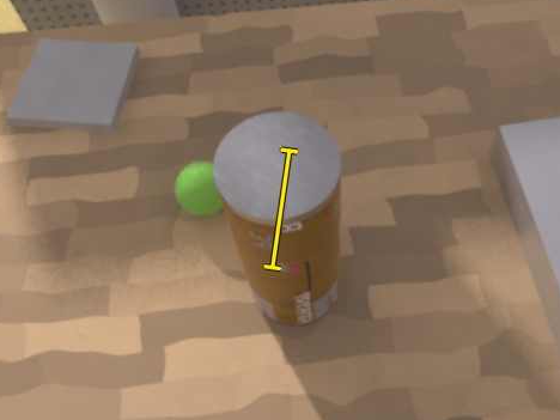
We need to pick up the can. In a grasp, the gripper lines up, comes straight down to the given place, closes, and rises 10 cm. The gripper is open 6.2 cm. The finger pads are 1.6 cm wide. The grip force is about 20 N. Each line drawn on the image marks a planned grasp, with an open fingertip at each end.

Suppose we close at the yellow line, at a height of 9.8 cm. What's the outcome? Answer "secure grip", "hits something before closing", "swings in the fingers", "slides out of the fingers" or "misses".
secure grip
